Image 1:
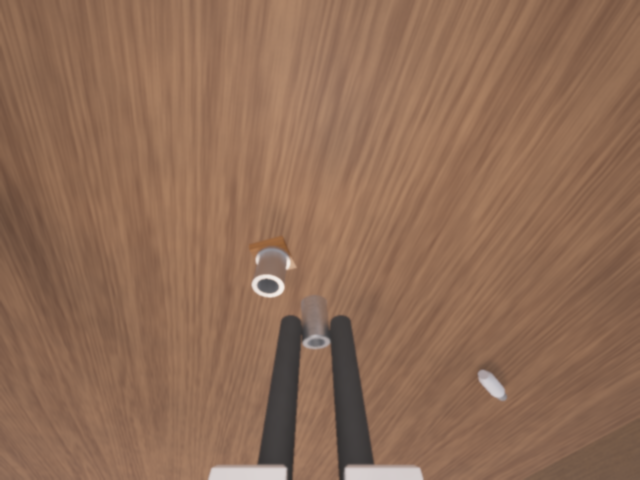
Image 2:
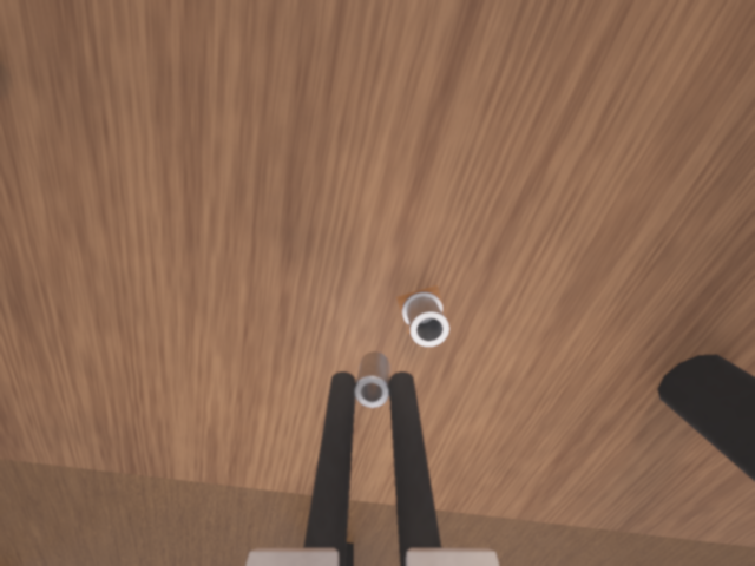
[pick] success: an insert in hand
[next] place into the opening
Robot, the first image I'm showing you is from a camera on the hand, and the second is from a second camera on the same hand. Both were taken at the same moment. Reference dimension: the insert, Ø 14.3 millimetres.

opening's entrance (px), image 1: (268, 286)
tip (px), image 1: (313, 302)
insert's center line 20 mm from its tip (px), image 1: (316, 336)
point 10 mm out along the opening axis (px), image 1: (265, 298)
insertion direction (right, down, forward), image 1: [0.00, -0.61, 0.80]
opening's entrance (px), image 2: (429, 329)
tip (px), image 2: (374, 365)
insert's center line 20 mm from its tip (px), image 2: (372, 388)
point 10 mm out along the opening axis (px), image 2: (433, 339)
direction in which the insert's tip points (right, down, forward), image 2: [0.06, -0.23, 0.97]
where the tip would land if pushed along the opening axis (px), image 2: (374, 343)
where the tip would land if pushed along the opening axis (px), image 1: (314, 276)
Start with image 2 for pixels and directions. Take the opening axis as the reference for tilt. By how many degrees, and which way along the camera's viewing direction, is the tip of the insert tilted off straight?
7° away from the camera
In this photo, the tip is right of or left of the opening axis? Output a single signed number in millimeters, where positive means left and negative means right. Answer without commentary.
+31
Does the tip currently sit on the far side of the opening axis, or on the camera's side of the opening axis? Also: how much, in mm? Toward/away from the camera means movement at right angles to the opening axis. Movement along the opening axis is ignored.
far side, 2 mm
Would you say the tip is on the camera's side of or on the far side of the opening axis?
far side
